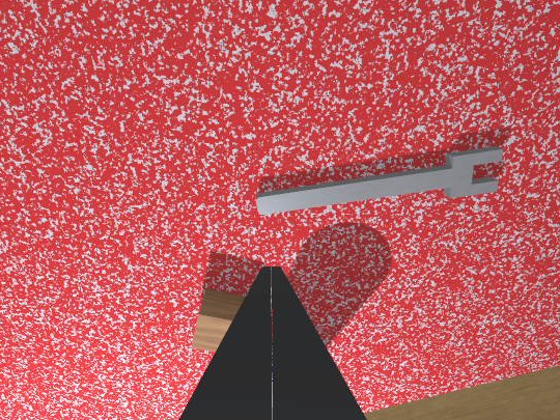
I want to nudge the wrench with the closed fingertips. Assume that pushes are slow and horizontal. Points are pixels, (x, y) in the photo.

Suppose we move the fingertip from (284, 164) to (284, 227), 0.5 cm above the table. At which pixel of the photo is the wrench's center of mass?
(384, 185)

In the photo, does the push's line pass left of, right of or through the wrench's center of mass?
Left of it

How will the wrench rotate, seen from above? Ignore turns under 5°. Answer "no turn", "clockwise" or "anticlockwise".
anticlockwise
